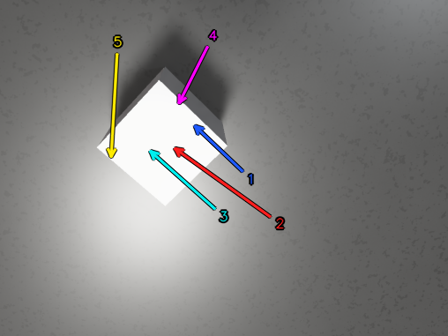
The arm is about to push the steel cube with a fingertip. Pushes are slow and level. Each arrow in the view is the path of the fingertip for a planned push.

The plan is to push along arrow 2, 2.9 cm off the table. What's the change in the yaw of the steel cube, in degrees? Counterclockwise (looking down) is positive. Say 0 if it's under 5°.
0
